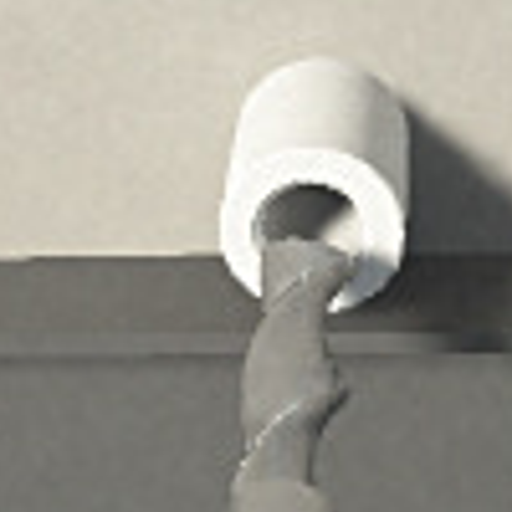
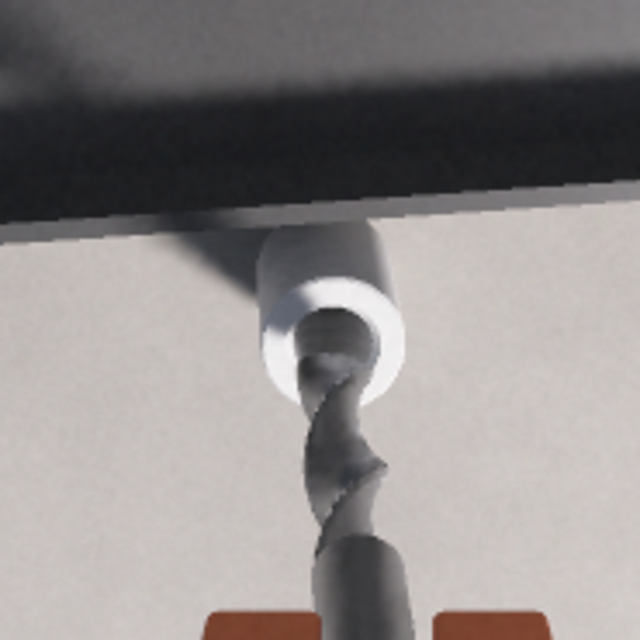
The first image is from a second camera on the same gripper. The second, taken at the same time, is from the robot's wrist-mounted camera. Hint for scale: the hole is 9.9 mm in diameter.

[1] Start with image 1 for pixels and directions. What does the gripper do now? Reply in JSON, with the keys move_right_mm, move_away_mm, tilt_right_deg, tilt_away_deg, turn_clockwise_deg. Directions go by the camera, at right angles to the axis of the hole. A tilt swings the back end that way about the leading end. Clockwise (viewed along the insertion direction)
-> {"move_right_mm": -0.1, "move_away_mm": 0.2, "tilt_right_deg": 0, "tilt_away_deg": 0, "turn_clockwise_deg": 0}
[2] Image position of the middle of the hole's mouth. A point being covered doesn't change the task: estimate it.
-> (312, 233)
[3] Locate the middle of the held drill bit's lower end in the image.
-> (309, 260)
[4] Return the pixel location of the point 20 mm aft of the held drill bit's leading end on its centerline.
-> (298, 364)
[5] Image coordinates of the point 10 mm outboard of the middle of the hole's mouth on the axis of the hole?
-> (306, 280)
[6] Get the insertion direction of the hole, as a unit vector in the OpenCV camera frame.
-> [0.07, -0.61, 0.79]
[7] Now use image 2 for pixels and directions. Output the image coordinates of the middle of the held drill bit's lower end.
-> (334, 370)
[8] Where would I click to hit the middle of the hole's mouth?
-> (333, 347)
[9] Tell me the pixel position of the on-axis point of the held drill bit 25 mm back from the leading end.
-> (346, 471)
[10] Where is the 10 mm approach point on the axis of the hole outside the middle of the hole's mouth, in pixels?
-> (337, 383)
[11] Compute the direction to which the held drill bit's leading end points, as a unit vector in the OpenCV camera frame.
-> [-0.07, -0.60, 0.80]
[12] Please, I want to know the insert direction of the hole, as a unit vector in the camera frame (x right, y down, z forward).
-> [-0.07, -0.60, 0.80]
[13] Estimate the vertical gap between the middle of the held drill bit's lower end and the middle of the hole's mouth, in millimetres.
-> 6.1 mm
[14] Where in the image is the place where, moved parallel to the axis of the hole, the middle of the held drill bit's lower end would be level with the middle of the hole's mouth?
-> (332, 348)
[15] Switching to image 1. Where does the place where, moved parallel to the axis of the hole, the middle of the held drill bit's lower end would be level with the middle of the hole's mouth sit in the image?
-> (313, 232)
